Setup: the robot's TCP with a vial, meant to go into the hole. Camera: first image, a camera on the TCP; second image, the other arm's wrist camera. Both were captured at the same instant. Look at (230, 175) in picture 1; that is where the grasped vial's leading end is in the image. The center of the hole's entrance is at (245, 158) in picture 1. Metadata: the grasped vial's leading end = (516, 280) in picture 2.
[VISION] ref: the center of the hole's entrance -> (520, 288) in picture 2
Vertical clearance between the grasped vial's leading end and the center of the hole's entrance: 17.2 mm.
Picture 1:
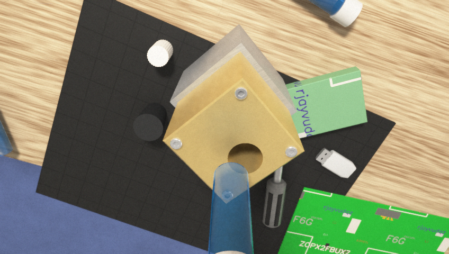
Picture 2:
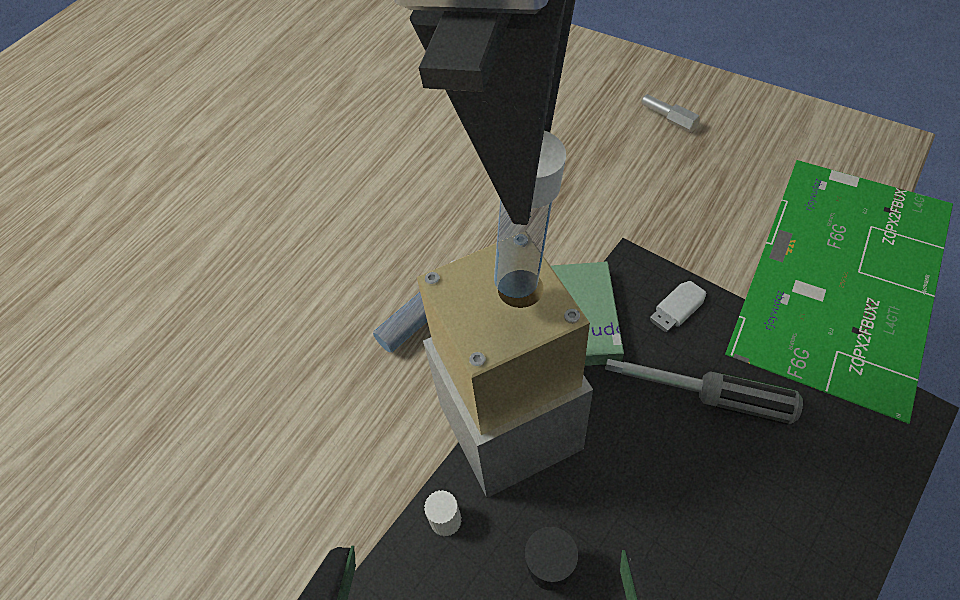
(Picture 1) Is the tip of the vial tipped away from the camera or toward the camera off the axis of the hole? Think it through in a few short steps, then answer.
Tip at (230, 175)
30 mm back along its center line: (230, 216)
If it were straight, that would be at (230, 212)
The difference has a component of 5.1 px away from the camera
At about 1.81 px/mm, that's 5.1 / 1.81 = 2.8 mm
Its rear end leans asin(2.8 / 30) = 5° that way, so its tip points toward the camera
Answer: Toward
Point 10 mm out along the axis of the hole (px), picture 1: (245, 168)
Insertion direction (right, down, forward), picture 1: [0.02, -0.42, 0.91]
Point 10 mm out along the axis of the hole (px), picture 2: (520, 275)
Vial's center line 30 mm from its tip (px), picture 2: (521, 235)
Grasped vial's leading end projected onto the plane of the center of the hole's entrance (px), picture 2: (516, 303)
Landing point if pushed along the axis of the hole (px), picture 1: (231, 158)
